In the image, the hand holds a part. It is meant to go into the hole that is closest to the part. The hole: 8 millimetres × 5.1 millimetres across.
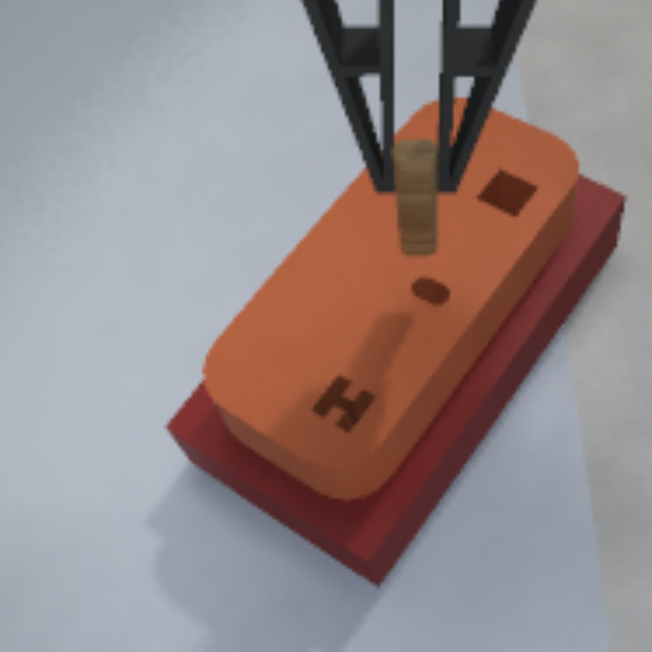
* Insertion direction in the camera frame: [0.08, 0.42, 0.90]
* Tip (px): [418, 246]
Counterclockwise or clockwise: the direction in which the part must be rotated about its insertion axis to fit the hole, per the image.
clockwise
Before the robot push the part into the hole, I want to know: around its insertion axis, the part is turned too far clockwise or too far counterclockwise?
Too far counterclockwise
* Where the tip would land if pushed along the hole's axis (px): [422, 280]
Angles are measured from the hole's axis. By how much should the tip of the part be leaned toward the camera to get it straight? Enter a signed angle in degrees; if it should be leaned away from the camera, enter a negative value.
7°
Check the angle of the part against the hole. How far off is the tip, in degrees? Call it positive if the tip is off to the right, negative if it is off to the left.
-2°
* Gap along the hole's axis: 11.6 mm
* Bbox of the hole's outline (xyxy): [411, 276, 450, 304]
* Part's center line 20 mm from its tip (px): [416, 189]
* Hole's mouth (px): [430, 290]
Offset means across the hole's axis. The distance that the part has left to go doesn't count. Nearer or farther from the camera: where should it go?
nearer
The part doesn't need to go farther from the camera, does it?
No, it doesn't.
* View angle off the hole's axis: 33 degrees
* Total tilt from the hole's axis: 8 degrees
